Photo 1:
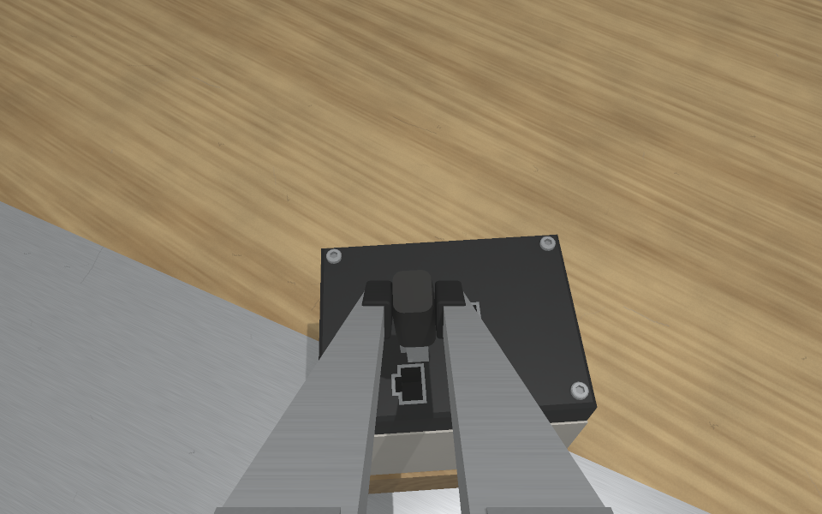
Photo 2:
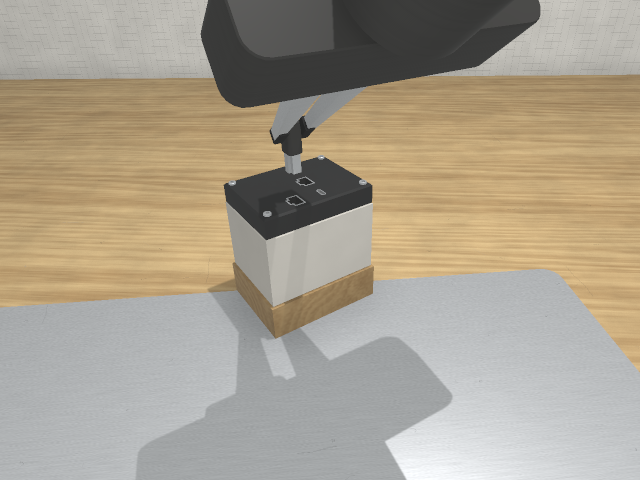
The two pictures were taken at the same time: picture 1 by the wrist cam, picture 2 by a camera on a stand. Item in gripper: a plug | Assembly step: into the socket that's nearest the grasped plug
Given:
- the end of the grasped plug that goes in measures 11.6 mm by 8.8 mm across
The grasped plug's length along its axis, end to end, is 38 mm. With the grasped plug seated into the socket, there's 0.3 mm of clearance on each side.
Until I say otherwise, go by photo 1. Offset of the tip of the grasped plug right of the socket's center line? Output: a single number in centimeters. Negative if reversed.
+0.25
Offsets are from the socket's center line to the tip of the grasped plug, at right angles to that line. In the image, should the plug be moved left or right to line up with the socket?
Left
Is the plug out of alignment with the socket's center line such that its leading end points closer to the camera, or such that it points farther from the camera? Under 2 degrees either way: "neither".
neither
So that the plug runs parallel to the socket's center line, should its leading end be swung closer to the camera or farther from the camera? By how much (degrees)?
Closer, 1 degree
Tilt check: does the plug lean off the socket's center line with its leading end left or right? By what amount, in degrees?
Right, 2 degrees
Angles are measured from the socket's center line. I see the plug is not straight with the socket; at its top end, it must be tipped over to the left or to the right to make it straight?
It must be tipped to the right.
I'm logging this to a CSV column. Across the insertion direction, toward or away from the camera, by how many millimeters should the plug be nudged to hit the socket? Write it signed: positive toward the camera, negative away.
5.0
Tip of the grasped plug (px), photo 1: (417, 345)
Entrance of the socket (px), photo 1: (411, 383)
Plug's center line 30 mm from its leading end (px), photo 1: (413, 303)
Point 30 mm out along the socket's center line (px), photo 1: (410, 349)
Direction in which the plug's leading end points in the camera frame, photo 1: [0.05, 0.50, 0.86]
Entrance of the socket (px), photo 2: (295, 200)
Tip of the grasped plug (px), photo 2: (293, 170)
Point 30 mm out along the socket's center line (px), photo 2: (293, 163)
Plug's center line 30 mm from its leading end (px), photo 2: (290, 131)
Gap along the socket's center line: 2.17 cm
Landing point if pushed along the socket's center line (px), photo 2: (295, 196)
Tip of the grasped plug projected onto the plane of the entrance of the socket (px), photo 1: (418, 370)
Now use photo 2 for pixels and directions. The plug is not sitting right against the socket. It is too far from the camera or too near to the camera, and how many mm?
Too far from the camera, by 5.6 mm.
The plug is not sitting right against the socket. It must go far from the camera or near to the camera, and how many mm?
Near to the camera, by 5.6 mm.
